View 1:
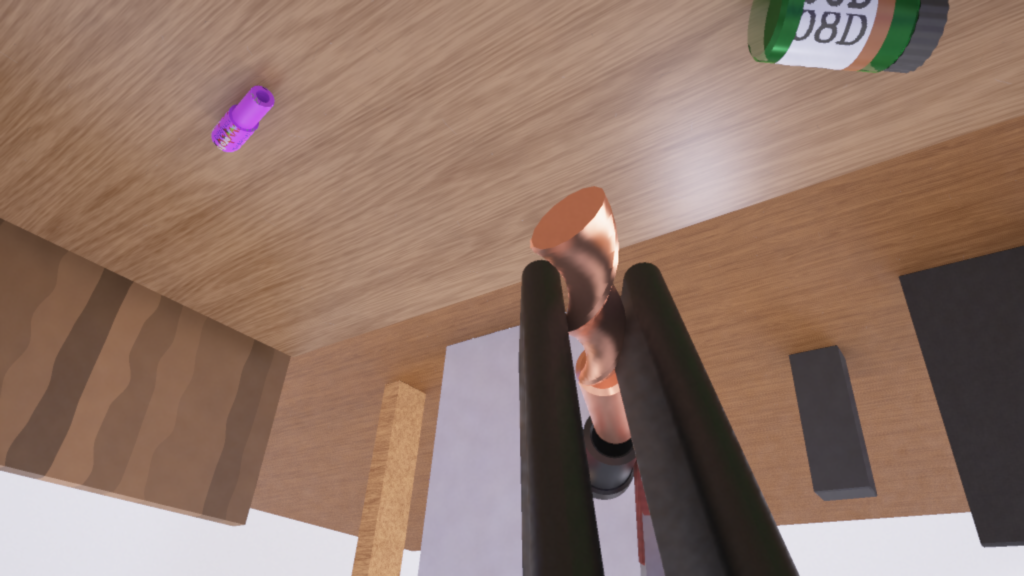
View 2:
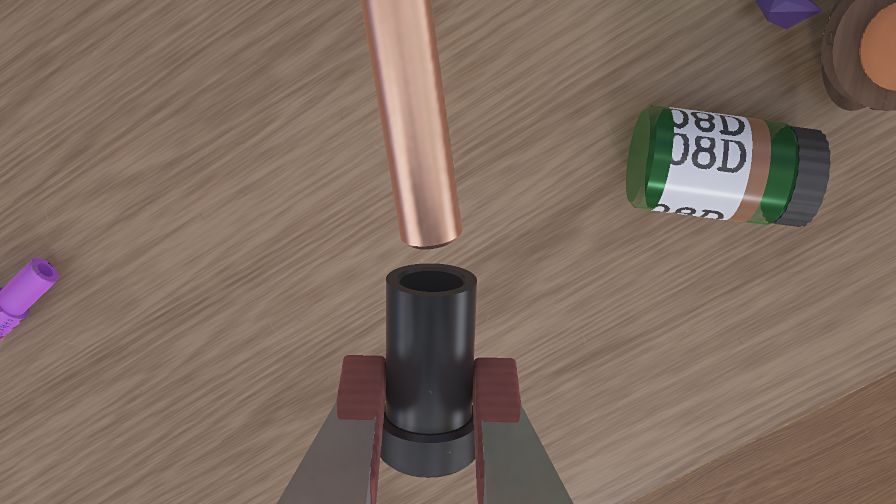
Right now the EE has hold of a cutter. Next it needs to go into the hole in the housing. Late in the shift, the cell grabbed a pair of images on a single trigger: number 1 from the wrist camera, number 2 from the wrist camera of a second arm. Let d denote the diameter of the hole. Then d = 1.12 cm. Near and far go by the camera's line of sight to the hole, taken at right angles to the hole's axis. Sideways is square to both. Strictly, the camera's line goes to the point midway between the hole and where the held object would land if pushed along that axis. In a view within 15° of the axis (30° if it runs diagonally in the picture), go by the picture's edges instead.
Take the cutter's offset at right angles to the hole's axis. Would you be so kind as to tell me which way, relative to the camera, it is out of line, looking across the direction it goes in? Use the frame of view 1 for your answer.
Away from the camera
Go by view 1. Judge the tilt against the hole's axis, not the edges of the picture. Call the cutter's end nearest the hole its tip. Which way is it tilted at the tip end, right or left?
right
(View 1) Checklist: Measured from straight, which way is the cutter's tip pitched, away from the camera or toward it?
The tip is pitched 8° away from the camera.
